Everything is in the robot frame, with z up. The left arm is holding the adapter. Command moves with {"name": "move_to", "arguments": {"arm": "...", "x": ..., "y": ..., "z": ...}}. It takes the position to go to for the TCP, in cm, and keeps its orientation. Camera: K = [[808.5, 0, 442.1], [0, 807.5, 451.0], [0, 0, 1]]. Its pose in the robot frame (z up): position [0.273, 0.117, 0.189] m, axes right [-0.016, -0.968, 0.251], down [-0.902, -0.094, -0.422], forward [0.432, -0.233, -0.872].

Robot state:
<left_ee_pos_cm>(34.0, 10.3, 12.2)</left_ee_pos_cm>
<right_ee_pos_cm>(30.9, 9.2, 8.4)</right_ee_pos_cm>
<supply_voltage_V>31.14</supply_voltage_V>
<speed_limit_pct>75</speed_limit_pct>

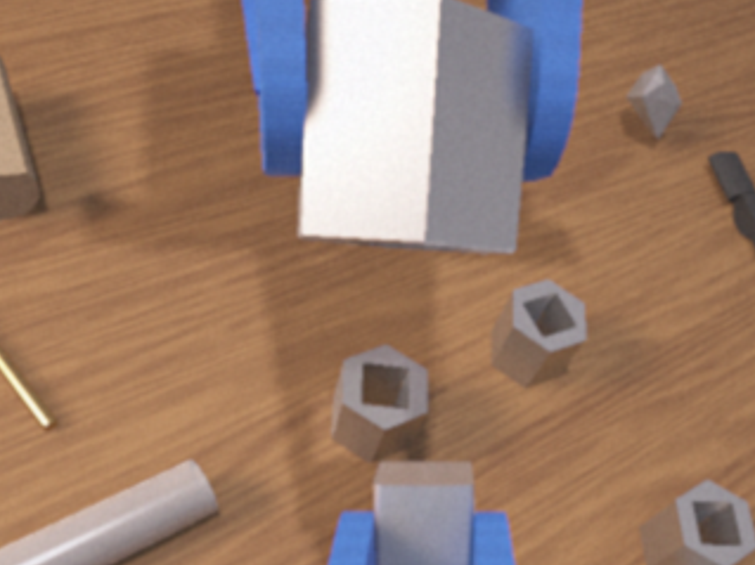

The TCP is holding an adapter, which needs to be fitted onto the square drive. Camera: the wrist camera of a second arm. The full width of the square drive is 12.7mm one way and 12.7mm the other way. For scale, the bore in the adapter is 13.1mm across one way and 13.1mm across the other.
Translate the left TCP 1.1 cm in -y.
{"name": "move_to", "arguments": {"arm": "left", "x": 34.0, "y": 9.2, "z": 12.2}}
